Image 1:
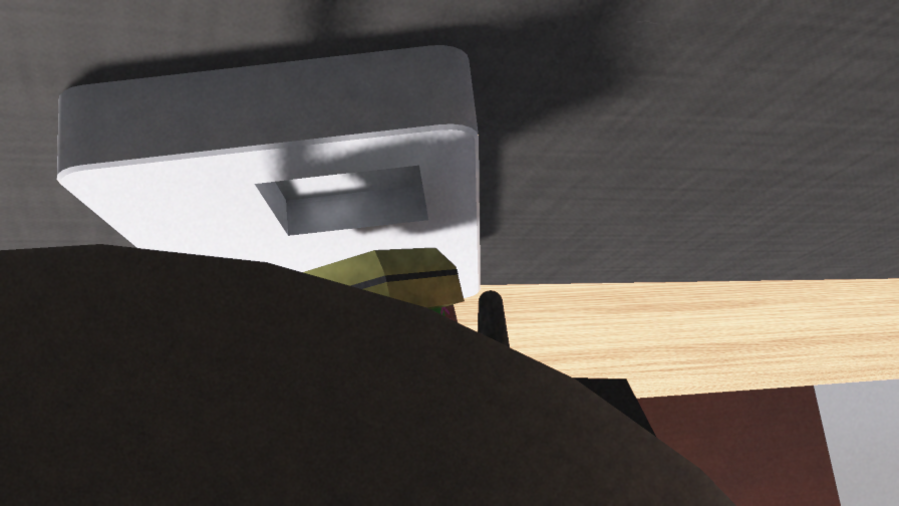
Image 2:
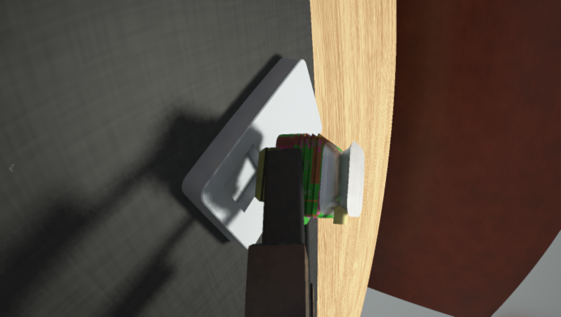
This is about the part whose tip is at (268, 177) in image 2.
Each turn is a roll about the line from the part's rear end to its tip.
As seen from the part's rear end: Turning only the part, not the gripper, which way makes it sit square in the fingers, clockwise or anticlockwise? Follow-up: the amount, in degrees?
clockwise, 27°

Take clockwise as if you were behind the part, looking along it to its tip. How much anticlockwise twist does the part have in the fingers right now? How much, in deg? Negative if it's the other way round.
27
